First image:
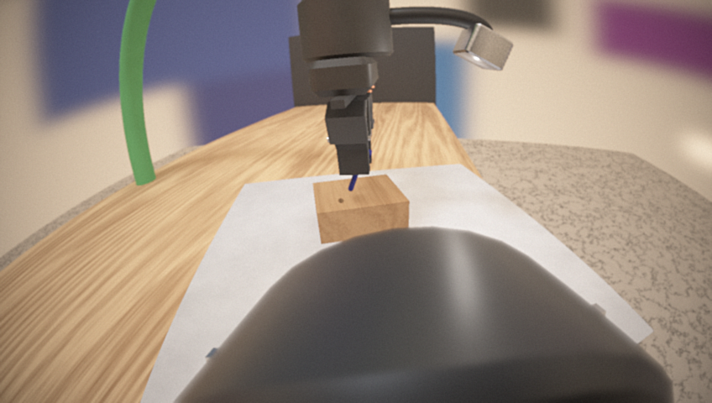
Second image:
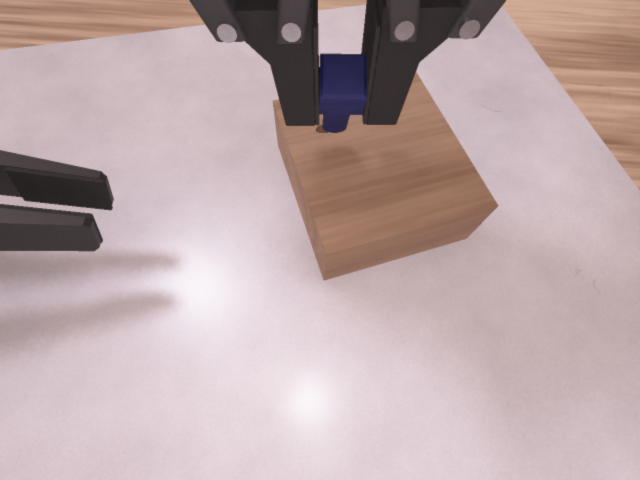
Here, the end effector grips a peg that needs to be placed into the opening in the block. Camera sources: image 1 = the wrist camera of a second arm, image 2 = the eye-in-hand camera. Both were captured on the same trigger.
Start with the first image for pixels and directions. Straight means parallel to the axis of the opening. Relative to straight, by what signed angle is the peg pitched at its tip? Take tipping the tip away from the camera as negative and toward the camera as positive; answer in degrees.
-4°
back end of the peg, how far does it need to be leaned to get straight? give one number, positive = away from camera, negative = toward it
+4°
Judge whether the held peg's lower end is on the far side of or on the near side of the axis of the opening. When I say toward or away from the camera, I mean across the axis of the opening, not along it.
far side
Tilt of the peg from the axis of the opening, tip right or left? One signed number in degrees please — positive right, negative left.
-21
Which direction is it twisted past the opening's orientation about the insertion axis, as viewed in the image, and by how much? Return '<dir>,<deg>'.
clockwise,17
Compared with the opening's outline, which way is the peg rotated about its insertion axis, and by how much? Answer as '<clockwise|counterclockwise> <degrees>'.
clockwise 17
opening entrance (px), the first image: (340,200)
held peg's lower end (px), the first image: (350,189)
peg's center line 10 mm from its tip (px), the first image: (354,179)
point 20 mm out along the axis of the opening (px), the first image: (339,179)
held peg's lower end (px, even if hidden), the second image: (334,127)
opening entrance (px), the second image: (326,128)
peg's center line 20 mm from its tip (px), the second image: (338,103)
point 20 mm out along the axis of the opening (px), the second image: (329,89)
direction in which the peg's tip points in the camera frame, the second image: [-0.03, 0.06, 1.00]
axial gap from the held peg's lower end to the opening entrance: 9.7 mm
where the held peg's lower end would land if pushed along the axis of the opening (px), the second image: (332,144)
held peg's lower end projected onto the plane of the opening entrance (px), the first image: (351,199)
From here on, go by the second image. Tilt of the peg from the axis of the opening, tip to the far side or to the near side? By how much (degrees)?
21° to the far side
